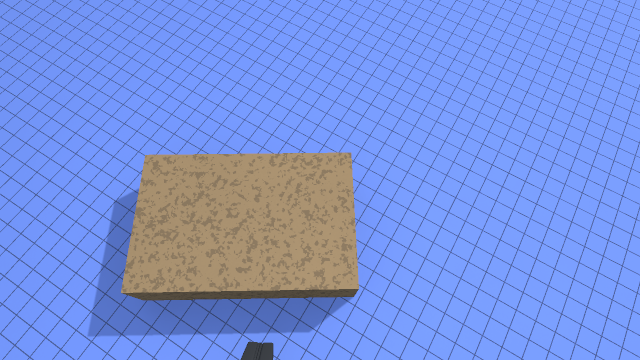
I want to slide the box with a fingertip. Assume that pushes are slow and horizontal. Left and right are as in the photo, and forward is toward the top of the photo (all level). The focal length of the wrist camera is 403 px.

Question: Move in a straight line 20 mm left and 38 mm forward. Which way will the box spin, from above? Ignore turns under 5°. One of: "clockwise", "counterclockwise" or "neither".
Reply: clockwise

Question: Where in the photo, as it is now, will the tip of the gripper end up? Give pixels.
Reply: (221, 261)

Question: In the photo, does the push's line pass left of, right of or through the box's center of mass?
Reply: Left of it
